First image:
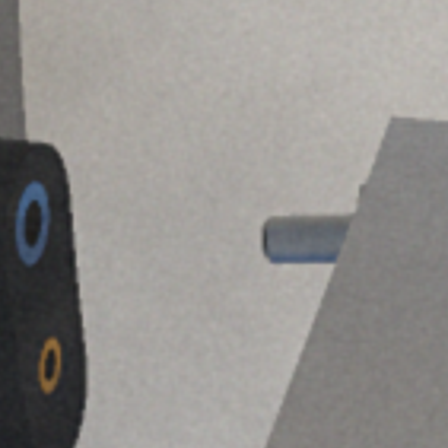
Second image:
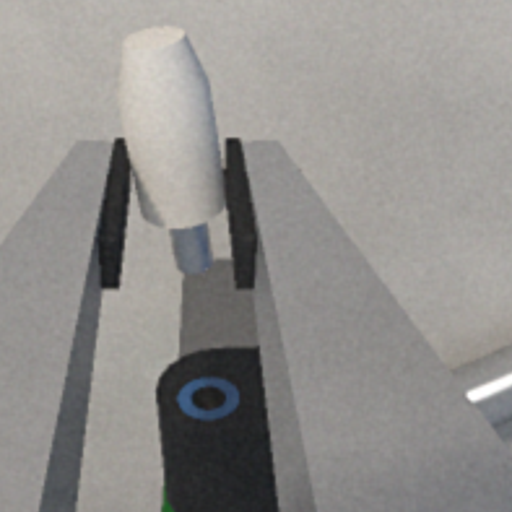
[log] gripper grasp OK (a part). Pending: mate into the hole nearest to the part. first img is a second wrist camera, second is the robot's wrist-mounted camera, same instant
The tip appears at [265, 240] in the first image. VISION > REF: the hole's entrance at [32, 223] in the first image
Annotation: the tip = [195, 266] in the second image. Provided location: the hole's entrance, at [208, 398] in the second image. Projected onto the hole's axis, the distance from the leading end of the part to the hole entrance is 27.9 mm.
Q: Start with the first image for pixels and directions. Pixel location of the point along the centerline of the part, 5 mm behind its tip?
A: [309, 239]
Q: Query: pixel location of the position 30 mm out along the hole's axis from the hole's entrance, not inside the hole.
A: [283, 249]
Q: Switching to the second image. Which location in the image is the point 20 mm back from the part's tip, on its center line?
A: [173, 147]
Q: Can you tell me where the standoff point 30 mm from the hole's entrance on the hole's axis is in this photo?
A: [202, 254]
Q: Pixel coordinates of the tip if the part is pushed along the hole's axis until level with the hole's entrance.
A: [202, 398]
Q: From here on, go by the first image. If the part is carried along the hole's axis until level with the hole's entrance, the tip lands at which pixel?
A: [31, 215]
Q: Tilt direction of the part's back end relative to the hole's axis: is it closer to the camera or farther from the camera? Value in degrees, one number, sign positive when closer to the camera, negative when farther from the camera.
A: 3
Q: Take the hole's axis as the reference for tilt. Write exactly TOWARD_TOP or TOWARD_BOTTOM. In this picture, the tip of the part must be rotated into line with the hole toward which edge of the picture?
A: TOWARD_TOP
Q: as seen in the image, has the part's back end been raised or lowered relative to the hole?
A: it's been raised.
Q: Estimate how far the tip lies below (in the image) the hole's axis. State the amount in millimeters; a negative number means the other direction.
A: -0.9
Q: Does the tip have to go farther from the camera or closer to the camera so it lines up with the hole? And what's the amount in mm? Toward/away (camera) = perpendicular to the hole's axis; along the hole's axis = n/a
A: 0.5 mm farther
